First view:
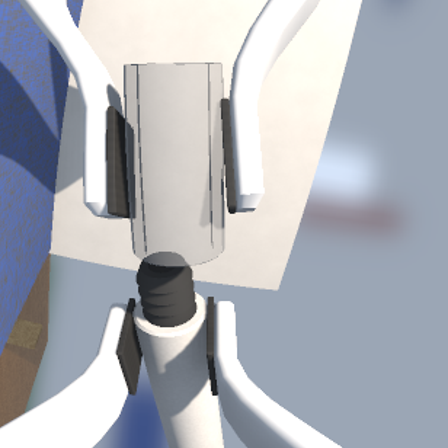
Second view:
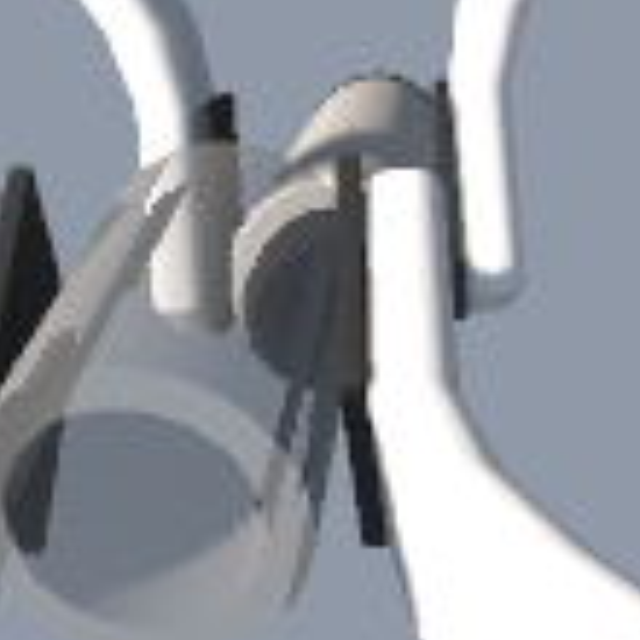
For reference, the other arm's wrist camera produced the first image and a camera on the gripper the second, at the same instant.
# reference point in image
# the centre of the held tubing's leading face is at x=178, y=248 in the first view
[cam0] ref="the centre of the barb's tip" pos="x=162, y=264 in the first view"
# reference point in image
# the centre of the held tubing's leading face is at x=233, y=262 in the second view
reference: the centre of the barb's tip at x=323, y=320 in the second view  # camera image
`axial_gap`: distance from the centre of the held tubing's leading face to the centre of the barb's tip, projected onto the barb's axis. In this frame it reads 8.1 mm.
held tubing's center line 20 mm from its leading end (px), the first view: x=174, y=141
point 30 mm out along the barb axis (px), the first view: x=144, y=126
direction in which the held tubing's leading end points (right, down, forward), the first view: [0.01, 0.99, 0.13]
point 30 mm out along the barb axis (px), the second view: x=283, y=447
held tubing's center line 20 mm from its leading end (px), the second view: x=181, y=399
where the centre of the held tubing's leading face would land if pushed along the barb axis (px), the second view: x=247, y=240
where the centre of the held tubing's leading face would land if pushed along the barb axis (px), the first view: x=183, y=281

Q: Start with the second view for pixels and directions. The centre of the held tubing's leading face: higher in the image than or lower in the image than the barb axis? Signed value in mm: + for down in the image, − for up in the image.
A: -5.7

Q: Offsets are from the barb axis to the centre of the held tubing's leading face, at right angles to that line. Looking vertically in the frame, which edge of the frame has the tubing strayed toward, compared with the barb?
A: The top edge

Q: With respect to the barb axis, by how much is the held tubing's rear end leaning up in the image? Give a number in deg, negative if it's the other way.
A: -11.3

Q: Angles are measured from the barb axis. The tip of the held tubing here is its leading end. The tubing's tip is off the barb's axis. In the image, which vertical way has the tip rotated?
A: Up

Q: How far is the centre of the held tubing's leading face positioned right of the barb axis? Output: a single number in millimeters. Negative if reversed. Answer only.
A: -5.2

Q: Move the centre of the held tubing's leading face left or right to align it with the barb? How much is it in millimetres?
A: 5.2 mm right

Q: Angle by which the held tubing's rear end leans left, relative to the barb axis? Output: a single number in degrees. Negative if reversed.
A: 1.4

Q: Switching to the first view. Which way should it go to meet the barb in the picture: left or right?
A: Left

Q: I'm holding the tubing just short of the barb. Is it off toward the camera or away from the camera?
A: It's off toward the camera.

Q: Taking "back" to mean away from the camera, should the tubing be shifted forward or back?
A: back
